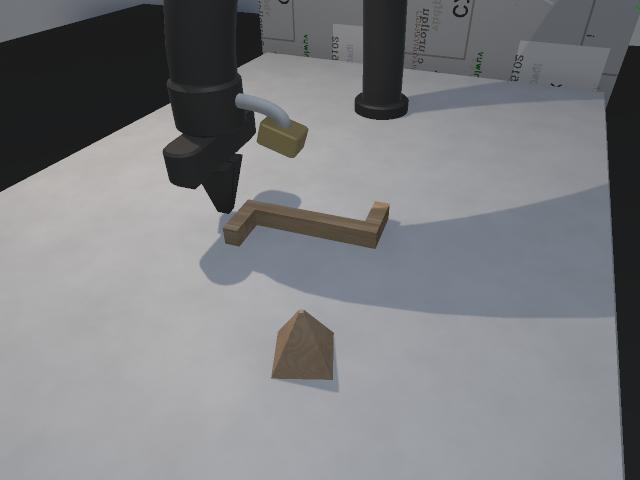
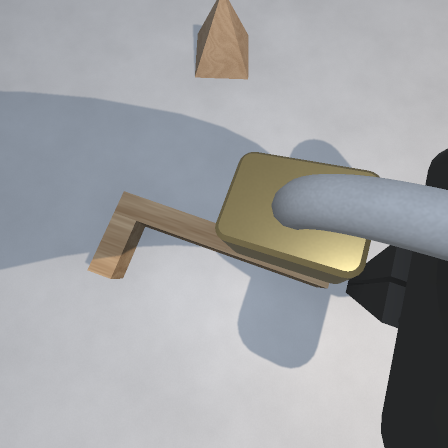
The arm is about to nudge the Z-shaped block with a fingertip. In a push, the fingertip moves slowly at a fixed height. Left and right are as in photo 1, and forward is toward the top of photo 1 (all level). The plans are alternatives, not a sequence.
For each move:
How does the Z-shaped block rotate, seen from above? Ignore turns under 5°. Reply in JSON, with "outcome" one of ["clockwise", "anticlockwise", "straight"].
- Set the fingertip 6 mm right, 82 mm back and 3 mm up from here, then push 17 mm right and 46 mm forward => {"outcome": "clockwise"}
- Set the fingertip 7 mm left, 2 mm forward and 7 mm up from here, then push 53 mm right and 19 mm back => {"outcome": "straight"}
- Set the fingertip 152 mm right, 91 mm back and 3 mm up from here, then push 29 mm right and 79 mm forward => {"outcome": "anticlockwise"}
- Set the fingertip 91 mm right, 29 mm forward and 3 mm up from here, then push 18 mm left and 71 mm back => {"outcome": "anticlockwise"}
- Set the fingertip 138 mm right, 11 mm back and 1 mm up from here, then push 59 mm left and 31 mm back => {"outcome": "straight"}
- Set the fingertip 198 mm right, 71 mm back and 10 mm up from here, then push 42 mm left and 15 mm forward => {"outcome": "straight"}
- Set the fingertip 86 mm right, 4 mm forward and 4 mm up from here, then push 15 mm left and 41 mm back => {"outcome": "anticlockwise"}
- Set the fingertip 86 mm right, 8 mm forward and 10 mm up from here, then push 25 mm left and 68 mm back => {"outcome": "anticlockwise"}
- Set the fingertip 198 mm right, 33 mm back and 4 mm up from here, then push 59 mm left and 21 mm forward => {"outcome": "anticlockwise"}
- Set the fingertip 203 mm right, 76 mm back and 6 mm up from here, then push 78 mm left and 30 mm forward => {"outcome": "straight"}
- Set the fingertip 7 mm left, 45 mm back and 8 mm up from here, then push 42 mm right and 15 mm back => {"outcome": "anticlockwise"}
